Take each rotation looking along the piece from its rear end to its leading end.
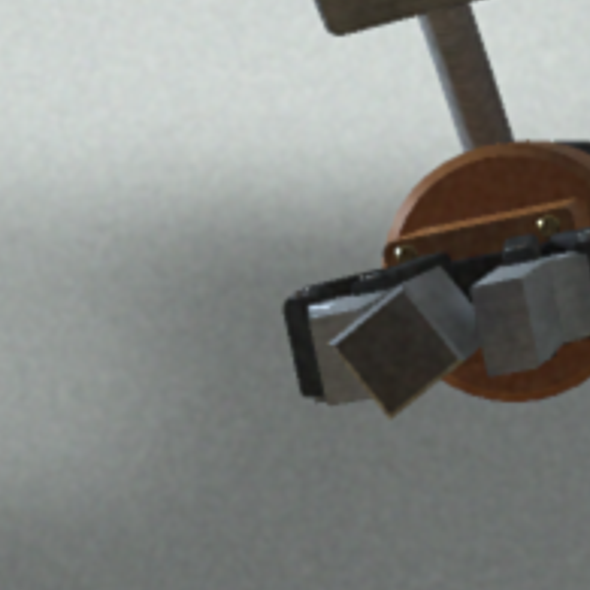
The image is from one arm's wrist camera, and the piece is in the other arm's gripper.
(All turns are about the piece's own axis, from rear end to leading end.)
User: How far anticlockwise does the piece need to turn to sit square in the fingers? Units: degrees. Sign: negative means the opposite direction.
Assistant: 27.6
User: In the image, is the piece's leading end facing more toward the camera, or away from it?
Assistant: Toward
